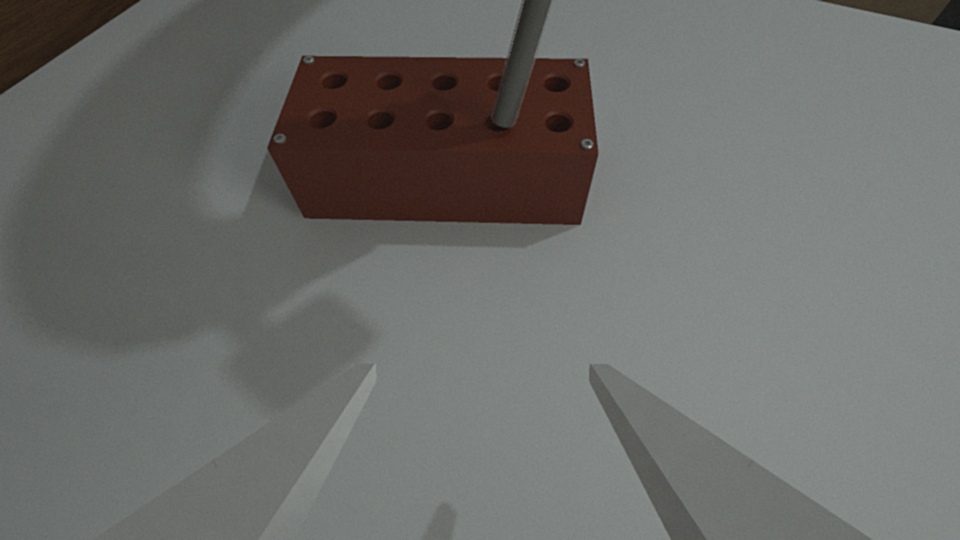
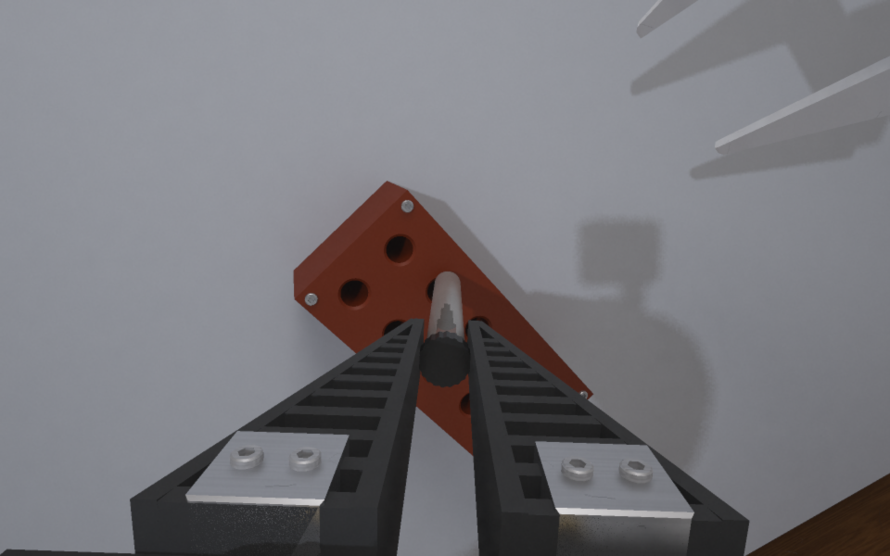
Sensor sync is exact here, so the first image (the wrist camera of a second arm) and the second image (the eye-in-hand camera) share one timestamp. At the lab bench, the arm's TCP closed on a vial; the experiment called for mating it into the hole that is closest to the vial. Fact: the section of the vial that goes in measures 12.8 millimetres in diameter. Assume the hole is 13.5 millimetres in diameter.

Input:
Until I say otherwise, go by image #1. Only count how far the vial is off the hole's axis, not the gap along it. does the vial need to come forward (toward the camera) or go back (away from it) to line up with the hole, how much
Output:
back, 5.4 mm

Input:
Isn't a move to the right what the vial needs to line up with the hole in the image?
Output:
No

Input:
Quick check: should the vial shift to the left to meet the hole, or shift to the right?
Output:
It should shift to the left.

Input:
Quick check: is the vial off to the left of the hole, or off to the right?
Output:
It's off to the right.

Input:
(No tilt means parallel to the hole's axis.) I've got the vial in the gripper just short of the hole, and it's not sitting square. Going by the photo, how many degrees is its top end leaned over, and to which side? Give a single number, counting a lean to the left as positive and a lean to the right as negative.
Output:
-14°

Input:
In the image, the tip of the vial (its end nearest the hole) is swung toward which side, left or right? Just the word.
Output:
left

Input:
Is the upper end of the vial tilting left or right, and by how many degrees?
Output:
Right, 14 degrees

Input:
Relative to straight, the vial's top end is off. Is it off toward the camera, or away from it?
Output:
away
